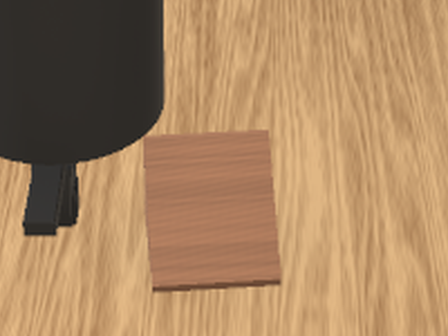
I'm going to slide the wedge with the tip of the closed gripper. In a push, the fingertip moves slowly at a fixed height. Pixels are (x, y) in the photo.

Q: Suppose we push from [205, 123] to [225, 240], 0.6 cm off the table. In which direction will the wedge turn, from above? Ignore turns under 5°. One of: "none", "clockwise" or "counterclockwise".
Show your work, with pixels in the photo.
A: In the photo, it goes mostly down.
The center of mass is at [209, 210]. Projected to the push's height, it's at [209, 225].
The push's line passes right of the center of mass.
Pushing down, right of the center of mass, turns it clockwise.
Answer: clockwise
